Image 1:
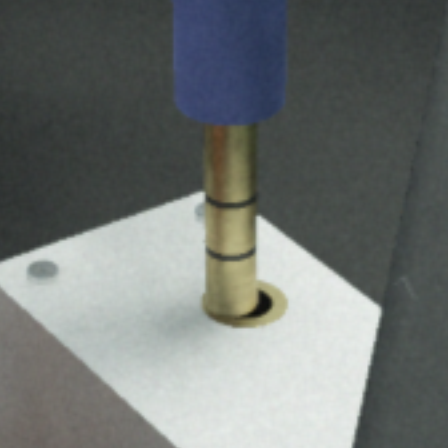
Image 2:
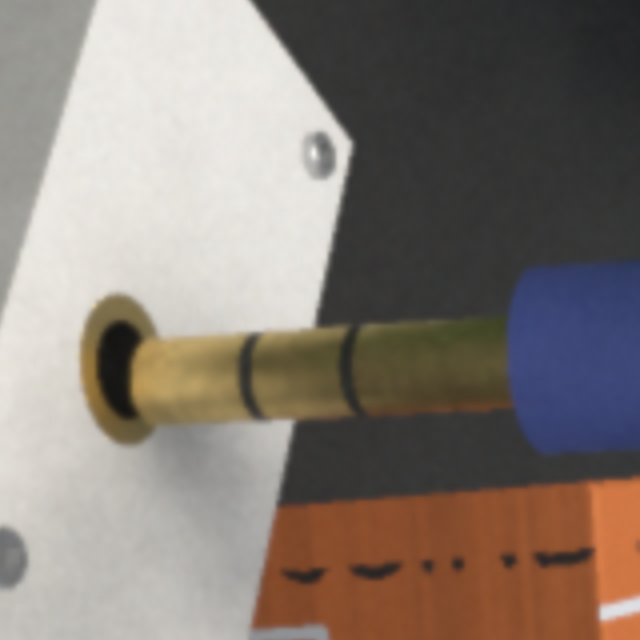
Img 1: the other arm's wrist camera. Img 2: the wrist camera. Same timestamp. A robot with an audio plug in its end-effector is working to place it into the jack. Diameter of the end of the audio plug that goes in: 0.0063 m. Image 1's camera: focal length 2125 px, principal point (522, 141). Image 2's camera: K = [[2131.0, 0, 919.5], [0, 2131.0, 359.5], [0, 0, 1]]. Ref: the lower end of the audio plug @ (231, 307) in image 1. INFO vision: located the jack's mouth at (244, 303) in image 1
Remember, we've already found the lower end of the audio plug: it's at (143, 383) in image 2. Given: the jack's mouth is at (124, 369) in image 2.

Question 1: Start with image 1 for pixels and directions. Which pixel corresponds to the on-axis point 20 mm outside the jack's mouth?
(250, 166)
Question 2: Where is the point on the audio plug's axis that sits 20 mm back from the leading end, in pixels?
(230, 170)
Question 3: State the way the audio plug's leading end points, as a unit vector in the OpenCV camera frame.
[-0.07, 0.86, 0.51]
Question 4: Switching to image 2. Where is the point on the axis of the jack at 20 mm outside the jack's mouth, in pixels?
(387, 344)
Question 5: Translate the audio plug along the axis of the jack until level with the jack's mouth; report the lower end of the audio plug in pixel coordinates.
(140, 383)
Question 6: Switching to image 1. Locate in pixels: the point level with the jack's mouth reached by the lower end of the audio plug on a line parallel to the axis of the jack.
(231, 309)
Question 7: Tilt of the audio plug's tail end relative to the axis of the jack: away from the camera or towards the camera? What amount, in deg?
0 degrees
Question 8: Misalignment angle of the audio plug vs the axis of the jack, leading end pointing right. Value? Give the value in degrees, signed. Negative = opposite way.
2
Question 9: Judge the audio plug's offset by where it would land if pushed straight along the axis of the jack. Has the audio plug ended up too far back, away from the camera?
No
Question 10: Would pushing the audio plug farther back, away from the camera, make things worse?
No
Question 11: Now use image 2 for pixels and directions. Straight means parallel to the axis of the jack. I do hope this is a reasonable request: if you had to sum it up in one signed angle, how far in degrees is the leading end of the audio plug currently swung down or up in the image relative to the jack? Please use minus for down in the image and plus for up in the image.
+2°
